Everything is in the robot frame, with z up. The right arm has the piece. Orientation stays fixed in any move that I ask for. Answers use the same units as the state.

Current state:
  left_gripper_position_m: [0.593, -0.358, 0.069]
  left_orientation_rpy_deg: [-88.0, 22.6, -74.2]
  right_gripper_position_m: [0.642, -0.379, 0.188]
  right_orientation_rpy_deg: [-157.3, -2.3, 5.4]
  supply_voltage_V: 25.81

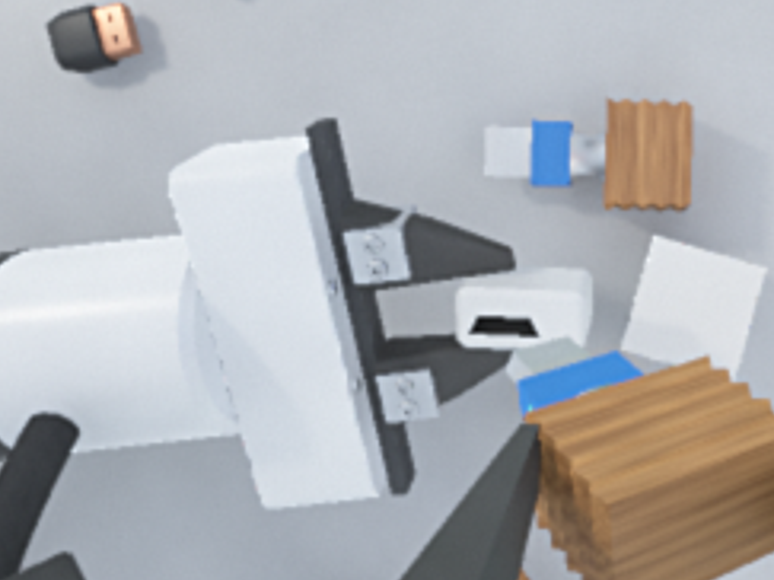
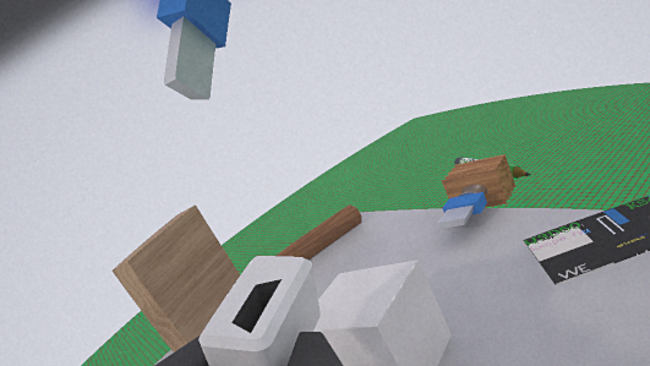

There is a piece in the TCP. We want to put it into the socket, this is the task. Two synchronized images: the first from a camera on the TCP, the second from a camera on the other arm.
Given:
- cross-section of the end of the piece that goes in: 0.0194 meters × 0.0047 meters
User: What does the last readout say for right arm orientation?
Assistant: [-157.3, -2.3, 5.4]
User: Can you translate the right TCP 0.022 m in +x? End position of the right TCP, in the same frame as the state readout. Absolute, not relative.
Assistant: [0.664, -0.379, 0.188]
